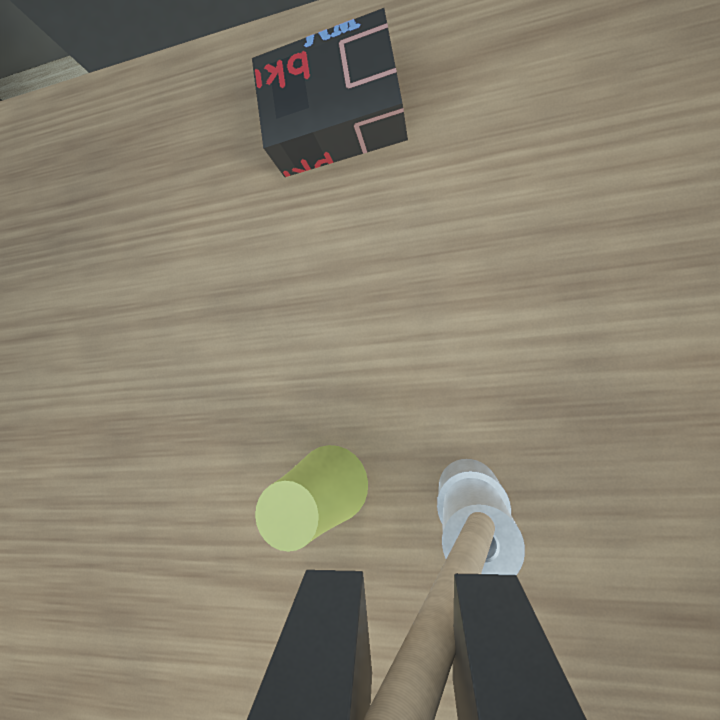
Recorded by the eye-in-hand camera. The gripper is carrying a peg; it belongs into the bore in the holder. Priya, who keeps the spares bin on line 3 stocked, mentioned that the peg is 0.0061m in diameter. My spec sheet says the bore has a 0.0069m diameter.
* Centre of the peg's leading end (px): (480, 525)
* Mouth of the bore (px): (482, 545)
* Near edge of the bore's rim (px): (478, 530)
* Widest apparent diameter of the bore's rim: 31 px
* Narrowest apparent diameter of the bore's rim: 28 px
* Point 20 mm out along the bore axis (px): (492, 584)
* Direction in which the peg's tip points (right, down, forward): [0.45, -0.01, 0.89]
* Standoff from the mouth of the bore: 10 mm
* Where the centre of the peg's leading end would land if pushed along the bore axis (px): (477, 513)
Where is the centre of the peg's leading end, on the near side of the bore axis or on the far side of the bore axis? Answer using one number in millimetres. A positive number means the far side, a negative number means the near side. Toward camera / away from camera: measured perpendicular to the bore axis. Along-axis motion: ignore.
-8
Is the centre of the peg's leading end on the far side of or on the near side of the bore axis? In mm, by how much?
8 mm to the near side
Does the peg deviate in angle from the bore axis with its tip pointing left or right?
Right
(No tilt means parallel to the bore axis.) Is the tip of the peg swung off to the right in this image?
Yes.
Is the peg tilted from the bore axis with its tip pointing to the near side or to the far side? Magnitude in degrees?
3° to the near side
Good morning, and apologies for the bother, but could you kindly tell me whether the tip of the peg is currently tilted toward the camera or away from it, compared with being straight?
Toward
